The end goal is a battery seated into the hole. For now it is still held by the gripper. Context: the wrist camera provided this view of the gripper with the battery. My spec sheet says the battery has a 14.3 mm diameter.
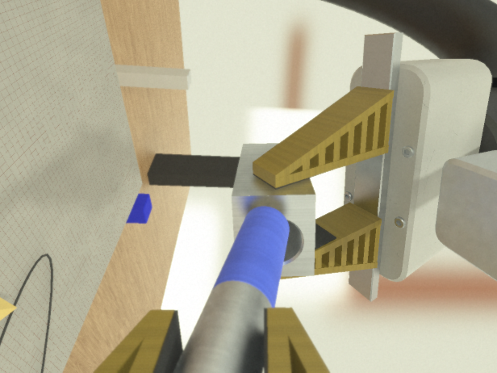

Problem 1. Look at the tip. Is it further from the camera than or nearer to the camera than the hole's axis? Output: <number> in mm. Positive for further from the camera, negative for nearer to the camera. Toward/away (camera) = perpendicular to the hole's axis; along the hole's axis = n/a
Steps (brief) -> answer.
Tip at [266, 226], hole at [276, 242]
Gap along the axis ≈ 3.7 mm
Pushed straight in, it lands at [266, 219]
Its miss has a component of 23.4 px nearer to the camera
Scale that way ≈ 2.66 px/mm
Offset = 23.4 / 2.66 = 8.8 mm
=> -8.8
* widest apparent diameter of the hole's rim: 52 px
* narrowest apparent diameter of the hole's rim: 44 px
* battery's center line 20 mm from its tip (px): [251, 274]
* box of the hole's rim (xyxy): [250, 219, 301, 264]
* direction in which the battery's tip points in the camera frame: [0.20, -0.26, 0.94]
